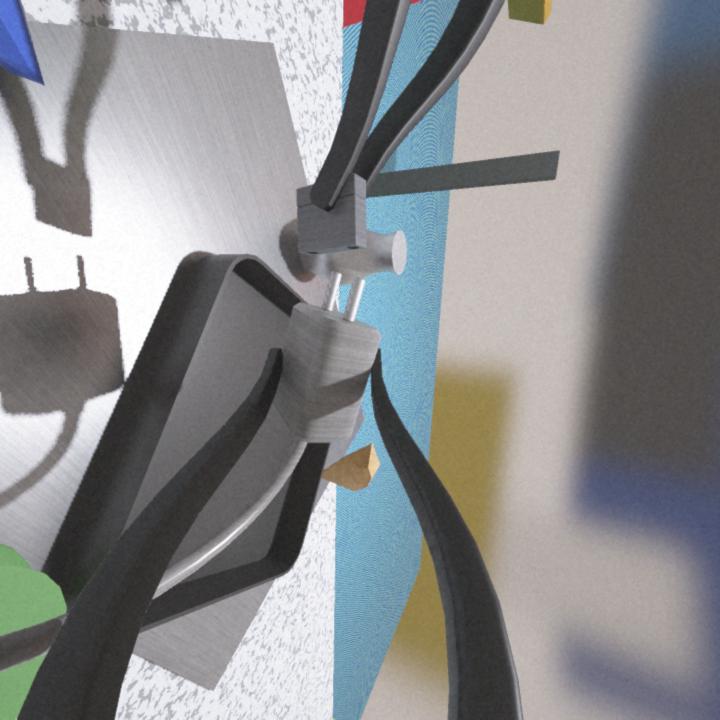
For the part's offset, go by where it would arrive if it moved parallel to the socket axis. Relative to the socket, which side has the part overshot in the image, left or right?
Right

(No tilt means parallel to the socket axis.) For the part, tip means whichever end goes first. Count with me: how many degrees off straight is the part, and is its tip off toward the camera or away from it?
5 degrees, toward the camera.

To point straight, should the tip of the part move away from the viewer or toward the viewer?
away

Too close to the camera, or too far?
Too close.

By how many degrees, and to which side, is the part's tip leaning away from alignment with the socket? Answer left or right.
17 degrees, right
